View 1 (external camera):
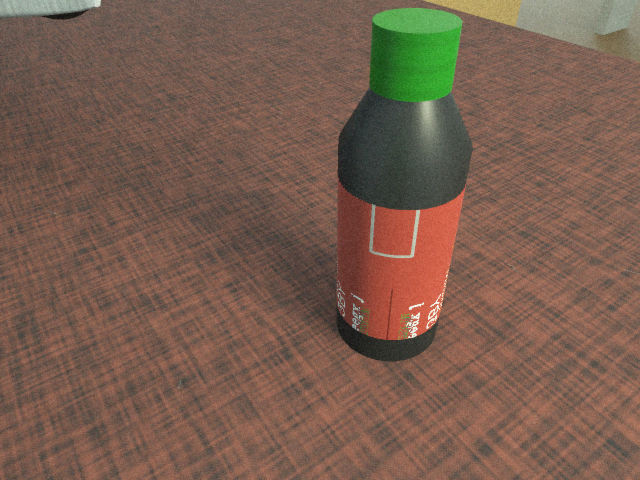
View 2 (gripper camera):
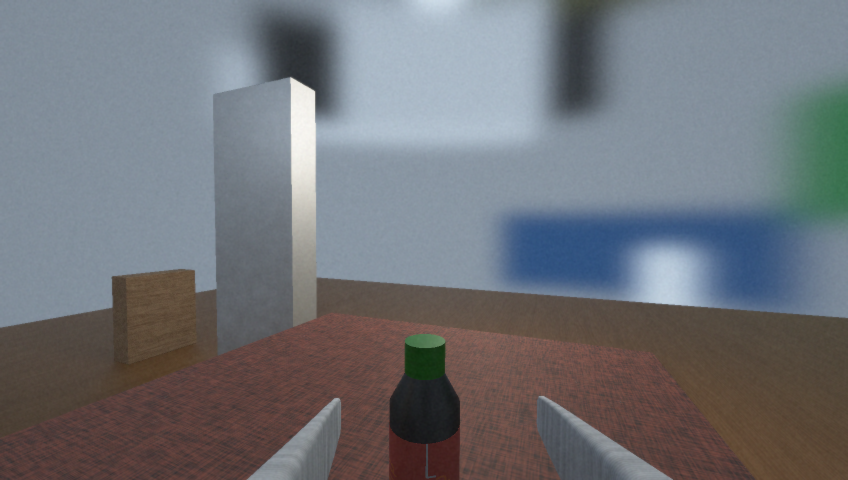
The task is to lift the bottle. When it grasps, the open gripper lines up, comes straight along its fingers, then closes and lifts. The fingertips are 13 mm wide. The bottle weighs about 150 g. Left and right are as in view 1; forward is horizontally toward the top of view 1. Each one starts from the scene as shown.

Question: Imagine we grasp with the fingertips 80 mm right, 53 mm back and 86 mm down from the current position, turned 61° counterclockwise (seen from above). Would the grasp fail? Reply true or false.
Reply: false

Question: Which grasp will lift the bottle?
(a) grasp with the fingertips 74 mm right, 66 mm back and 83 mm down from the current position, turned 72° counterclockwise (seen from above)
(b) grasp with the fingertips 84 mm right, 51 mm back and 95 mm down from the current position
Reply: (b)

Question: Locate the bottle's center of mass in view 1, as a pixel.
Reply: (396, 223)
